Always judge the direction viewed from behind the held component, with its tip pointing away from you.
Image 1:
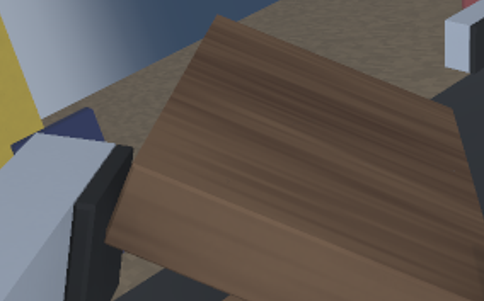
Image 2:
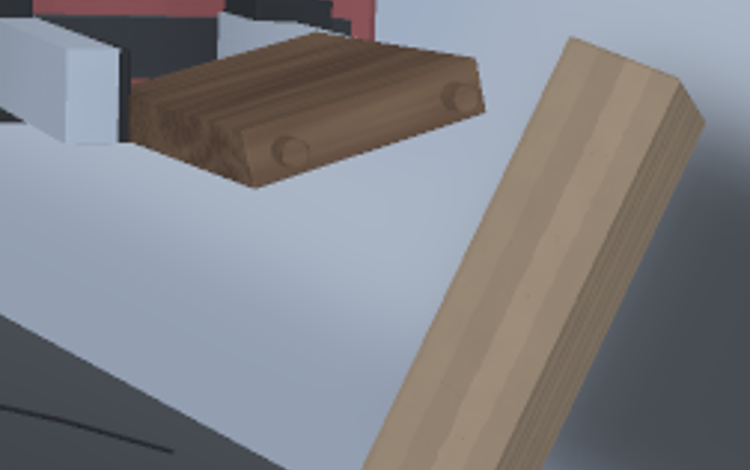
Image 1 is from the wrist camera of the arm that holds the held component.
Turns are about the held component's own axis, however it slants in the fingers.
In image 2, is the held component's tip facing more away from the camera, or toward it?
toward
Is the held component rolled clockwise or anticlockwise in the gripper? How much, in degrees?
clockwise, 15.1 degrees
